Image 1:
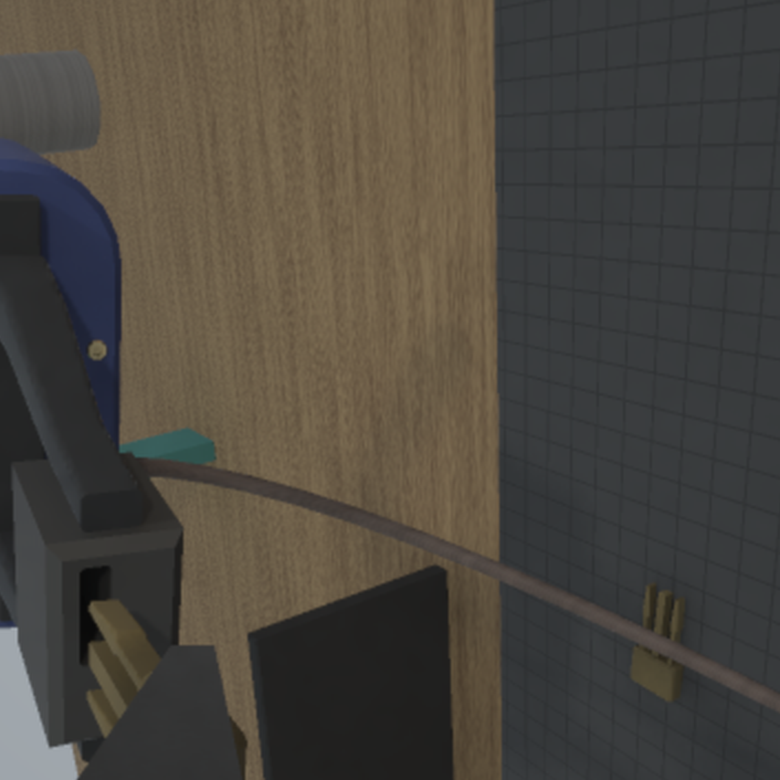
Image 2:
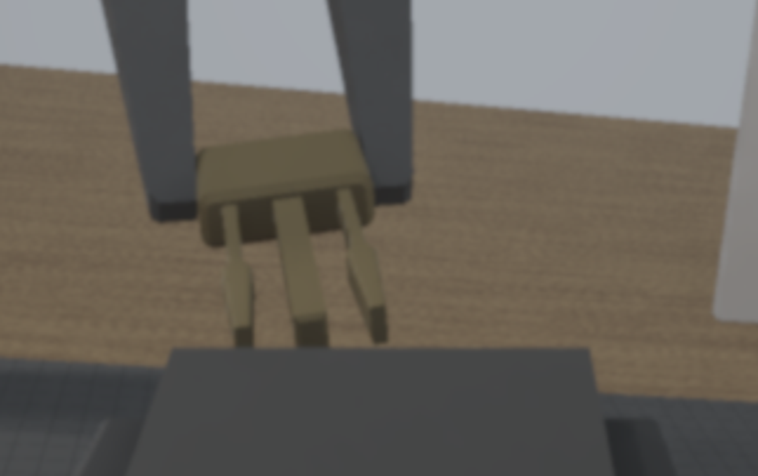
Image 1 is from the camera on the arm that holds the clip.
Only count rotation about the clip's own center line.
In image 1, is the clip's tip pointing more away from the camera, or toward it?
Away

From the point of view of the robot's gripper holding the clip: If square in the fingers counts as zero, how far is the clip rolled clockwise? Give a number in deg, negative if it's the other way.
4

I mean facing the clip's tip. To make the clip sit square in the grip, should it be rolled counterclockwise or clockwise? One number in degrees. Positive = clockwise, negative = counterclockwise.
4
